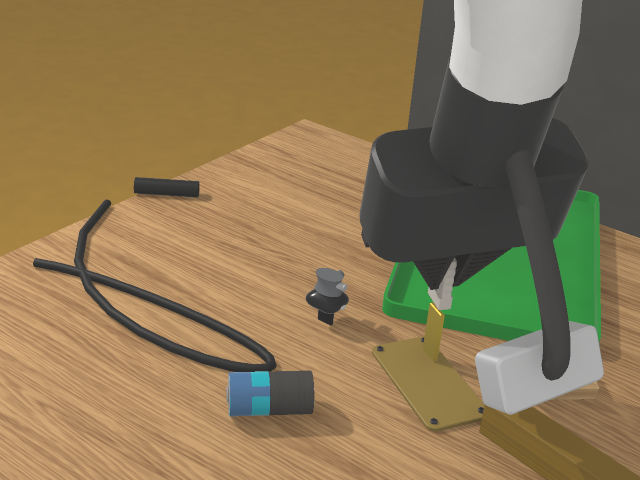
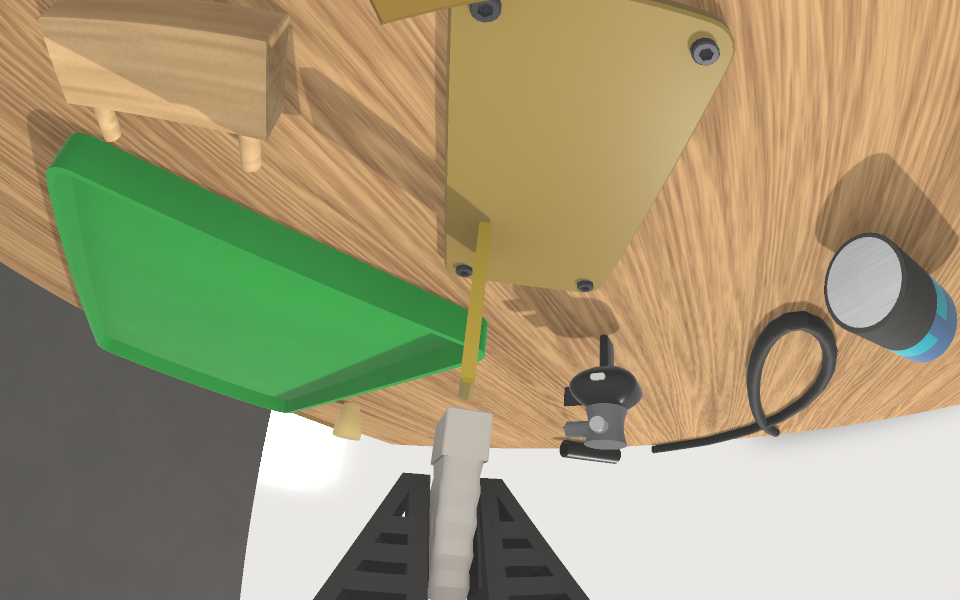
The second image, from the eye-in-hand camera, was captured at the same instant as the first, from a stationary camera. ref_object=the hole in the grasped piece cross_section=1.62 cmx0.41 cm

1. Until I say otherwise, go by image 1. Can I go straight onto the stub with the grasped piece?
No. Roll the grasped piece 8 degrees counterclockwise, as seen from its back end. Then push it straight on.
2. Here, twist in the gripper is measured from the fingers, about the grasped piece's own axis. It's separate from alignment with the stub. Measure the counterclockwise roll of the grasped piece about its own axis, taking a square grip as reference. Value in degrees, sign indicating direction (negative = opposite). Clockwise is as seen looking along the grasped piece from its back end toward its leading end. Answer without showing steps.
0
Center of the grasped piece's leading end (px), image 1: (438, 300)
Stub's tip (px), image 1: (437, 308)
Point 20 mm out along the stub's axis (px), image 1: (441, 282)
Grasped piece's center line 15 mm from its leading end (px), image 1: (442, 281)
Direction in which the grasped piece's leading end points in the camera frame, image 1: [-0.08, 0.86, 0.50]
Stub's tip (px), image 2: (465, 391)
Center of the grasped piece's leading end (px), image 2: (462, 419)
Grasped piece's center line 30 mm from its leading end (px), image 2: (443, 568)
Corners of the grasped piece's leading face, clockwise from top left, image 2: (448, 405), (494, 412), (473, 430), (435, 424)
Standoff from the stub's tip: 6.0 mm
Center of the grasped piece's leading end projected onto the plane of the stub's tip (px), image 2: (465, 391)
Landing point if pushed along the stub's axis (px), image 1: (437, 308)
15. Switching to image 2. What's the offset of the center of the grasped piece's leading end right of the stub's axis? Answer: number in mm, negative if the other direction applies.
-0.1
